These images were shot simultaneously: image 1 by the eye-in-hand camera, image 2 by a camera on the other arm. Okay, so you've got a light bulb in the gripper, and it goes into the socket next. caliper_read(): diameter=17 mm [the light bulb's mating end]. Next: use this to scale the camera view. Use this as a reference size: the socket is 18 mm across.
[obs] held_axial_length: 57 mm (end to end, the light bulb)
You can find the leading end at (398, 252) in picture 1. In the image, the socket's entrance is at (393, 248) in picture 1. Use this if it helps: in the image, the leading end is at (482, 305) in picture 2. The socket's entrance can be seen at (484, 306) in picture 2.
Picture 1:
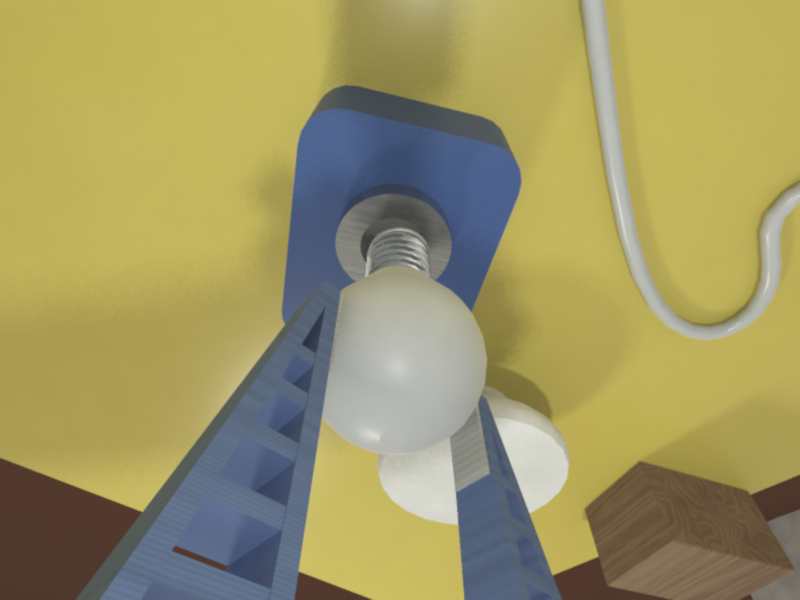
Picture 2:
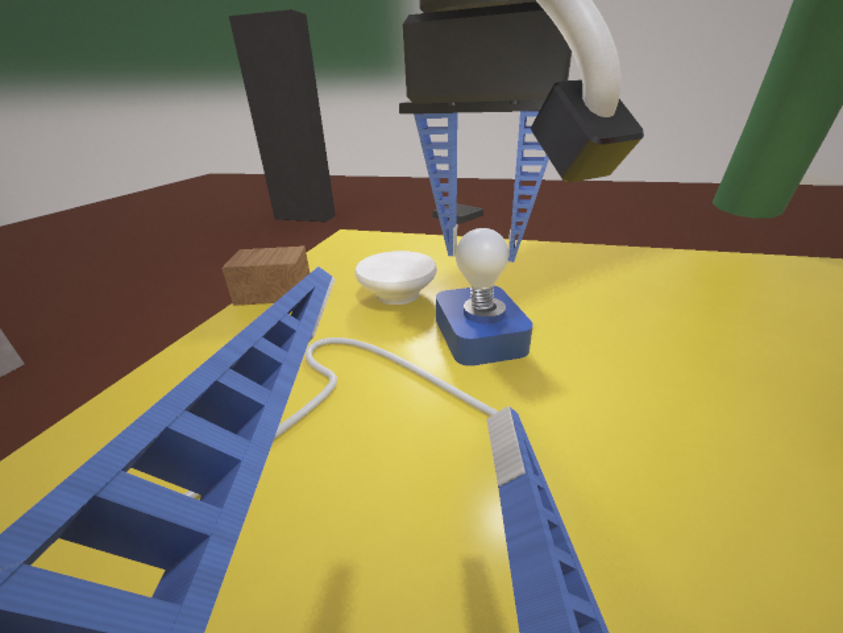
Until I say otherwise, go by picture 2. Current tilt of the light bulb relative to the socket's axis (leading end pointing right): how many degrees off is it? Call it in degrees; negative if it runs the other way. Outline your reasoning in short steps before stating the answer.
Leading end at (482, 305)
50 mm back along its center line: (481, 239)
If it were straight, that would be at (485, 241)
The difference has a component of 4.4 px left
At about 1.46 px/mm, that's 4.4 / 1.46 = 3.0 mm
Its tail end leans asin(3.0 / 50) = 3° that way, so its leading end points right
=> +3
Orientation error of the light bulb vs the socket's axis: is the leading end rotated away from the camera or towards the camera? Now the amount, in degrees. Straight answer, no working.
4° towards
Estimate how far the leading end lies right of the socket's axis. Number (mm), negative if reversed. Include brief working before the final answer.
Leading end at (482, 305), socket at (484, 306)
Gap along the axis ≈ 0.8 mm
Pushed straight in, it lands at (482, 306)
Its miss has a component of 2.3 px left
Scale that way ≈ 1.34 px/mm
Offset = 2.3 / 1.34 = 1.7 mm
=> -1.7
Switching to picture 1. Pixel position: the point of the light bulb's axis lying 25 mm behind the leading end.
(397, 315)
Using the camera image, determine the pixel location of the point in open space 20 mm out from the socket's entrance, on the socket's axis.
(390, 291)
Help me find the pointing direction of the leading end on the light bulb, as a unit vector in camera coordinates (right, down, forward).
[0.01, -0.67, 0.74]
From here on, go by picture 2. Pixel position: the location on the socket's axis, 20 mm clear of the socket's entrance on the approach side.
(486, 281)
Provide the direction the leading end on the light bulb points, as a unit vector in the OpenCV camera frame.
[0.08, 0.90, 0.44]
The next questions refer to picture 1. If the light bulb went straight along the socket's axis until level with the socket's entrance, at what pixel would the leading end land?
(399, 250)
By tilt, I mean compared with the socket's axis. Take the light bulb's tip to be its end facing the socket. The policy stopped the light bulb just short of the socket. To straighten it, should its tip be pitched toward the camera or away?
Its tip should be pitched away from the camera.
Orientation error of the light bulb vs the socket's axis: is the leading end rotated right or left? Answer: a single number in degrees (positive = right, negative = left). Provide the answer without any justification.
-1
